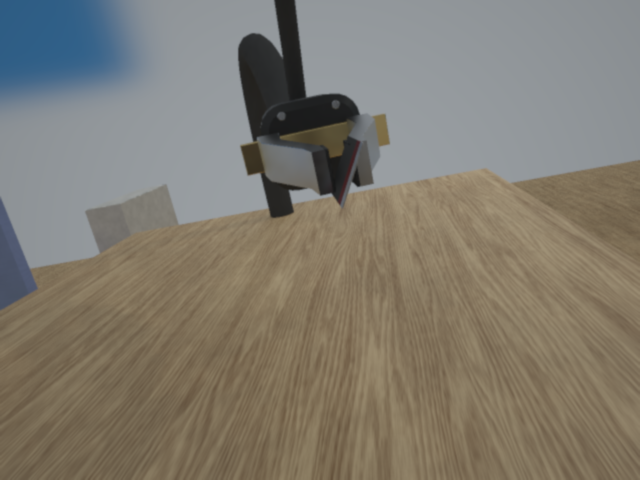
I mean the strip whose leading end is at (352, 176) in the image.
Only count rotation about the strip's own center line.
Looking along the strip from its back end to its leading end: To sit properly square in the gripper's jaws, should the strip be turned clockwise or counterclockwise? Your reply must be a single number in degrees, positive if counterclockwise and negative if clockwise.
-28.3
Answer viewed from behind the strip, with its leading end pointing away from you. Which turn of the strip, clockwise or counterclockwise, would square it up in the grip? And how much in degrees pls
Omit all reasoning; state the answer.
clockwise, 28.3°
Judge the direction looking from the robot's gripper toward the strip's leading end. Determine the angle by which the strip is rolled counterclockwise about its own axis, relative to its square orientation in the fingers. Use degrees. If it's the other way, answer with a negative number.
28.3
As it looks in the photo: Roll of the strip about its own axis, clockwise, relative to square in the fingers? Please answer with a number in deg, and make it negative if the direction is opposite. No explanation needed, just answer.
28.3
